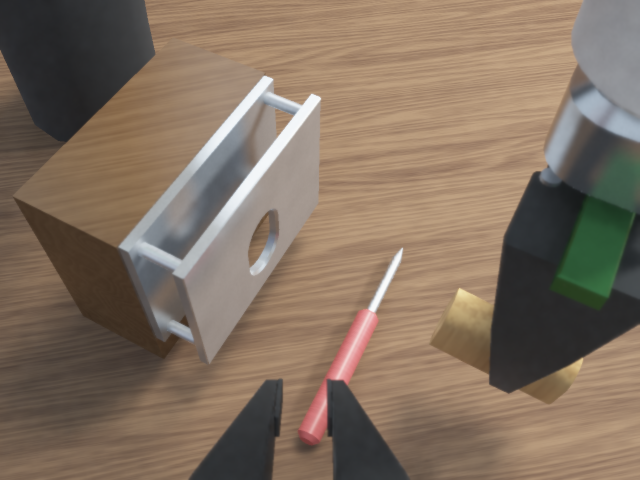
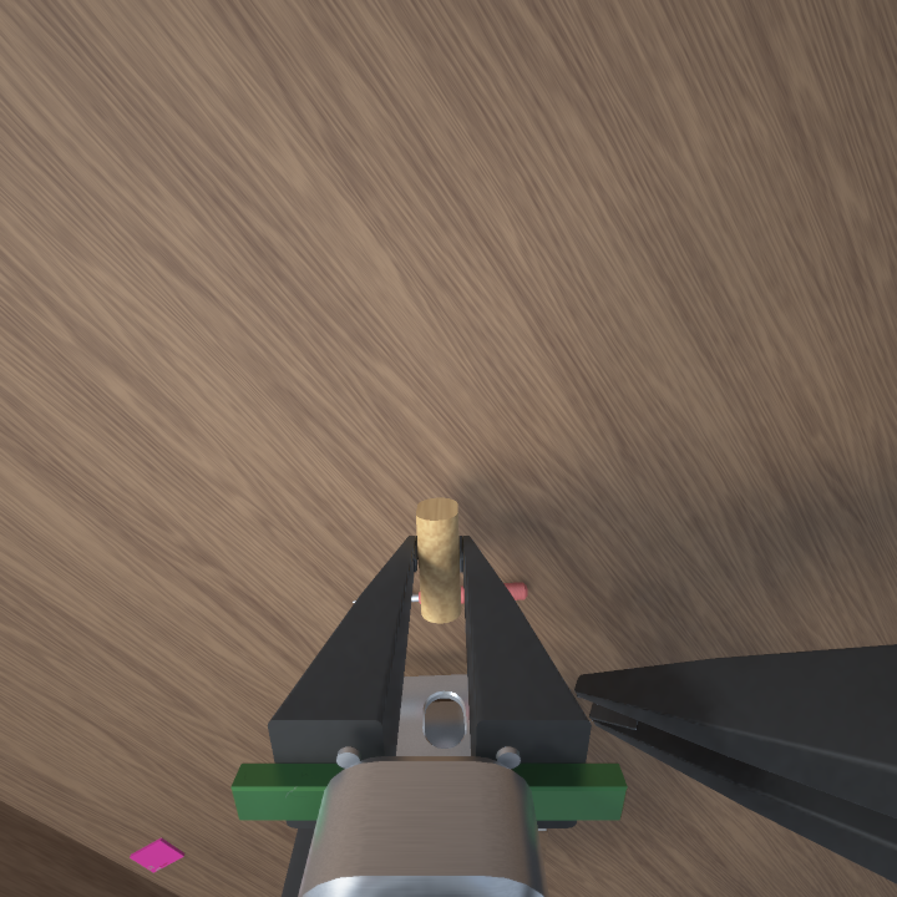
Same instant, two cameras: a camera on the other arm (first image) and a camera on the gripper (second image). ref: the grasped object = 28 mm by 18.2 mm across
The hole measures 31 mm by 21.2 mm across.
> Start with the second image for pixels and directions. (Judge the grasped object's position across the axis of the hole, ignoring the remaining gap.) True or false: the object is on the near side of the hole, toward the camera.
True
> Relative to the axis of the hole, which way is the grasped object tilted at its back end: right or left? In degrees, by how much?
left, 2.0°
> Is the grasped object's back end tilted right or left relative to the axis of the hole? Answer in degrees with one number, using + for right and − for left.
-2.0
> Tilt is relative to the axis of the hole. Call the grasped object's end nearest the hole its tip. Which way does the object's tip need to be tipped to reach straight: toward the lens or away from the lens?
Away from the lens, by 6.8°.
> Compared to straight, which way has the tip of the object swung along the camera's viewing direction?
Toward the camera
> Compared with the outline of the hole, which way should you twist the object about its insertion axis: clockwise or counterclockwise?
Twist it counterclockwise.
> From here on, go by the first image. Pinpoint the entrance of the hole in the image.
[264, 242]
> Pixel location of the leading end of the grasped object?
[443, 316]
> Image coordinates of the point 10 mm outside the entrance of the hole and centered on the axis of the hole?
[285, 252]
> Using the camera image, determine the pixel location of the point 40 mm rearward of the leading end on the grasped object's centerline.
[545, 367]
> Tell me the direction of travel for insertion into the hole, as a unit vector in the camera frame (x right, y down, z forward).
[-0.88, -0.40, 0.26]
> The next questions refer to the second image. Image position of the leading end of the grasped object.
[441, 604]
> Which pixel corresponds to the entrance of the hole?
[444, 718]
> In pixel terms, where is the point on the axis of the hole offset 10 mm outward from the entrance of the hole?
[444, 704]
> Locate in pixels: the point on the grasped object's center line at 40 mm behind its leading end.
[438, 524]
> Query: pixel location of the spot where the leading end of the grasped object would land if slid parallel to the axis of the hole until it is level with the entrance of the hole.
[442, 724]
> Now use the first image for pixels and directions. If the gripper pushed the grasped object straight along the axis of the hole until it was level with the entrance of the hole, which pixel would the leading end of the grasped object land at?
[265, 235]
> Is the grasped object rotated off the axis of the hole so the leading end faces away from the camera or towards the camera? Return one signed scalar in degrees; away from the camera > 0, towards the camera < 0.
-6.9
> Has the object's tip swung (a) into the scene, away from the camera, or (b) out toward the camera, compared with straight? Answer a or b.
b
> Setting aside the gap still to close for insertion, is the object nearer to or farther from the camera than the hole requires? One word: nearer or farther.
nearer
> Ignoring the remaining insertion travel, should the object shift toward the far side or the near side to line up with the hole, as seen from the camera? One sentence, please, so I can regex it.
It should shift toward the far side.
